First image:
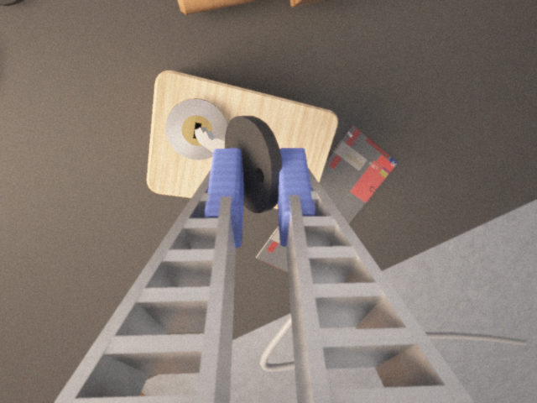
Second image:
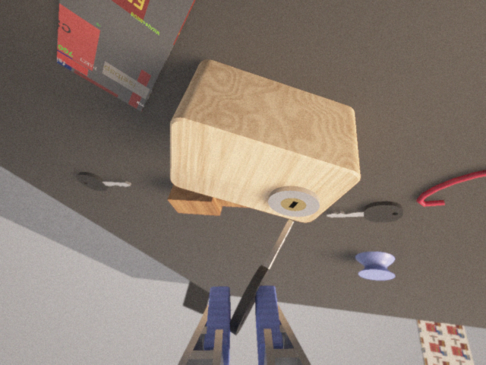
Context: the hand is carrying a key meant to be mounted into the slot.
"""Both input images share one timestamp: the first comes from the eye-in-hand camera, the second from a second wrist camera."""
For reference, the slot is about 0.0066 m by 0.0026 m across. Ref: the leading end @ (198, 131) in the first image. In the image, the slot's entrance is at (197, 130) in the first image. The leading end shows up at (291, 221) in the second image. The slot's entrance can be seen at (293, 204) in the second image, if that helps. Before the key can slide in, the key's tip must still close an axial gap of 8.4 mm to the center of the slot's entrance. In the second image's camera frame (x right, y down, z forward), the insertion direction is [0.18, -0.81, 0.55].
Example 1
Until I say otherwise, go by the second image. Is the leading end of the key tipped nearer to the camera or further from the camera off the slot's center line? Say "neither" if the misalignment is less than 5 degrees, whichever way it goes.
Further
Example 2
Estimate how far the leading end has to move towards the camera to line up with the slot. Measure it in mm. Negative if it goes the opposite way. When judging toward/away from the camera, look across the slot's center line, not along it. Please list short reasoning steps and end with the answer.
Leading end at (291, 221), slot at (293, 204)
Gap along the axis ≈ 8.4 mm
Pushed straight in, it lands at (292, 205)
Its miss has a component of 1.0 px further from the camera
Scale that way ≈ 1.06 px/mm
Offset = 1.0 / 1.06 = 0.9 mm
=> 0.9
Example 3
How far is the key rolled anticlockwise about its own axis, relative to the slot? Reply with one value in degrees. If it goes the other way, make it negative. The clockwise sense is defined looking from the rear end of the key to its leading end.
14
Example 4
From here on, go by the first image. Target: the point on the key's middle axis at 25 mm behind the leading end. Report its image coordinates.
(227, 150)
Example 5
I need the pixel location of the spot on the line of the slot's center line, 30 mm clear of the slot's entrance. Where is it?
(197, 147)
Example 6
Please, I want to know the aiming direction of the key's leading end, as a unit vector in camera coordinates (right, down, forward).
[-0.55, -0.41, 0.73]
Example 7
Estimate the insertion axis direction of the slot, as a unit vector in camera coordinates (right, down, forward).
[-0.23, -0.40, 0.89]
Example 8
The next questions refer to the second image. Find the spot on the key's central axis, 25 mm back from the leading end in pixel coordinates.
(266, 267)
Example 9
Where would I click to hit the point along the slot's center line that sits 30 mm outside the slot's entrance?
(288, 267)
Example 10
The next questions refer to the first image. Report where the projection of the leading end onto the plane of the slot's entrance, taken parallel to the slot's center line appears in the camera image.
(197, 128)
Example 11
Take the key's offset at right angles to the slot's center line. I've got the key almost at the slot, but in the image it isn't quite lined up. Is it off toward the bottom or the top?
top
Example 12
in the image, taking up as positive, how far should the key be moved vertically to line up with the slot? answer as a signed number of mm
-1.0 mm
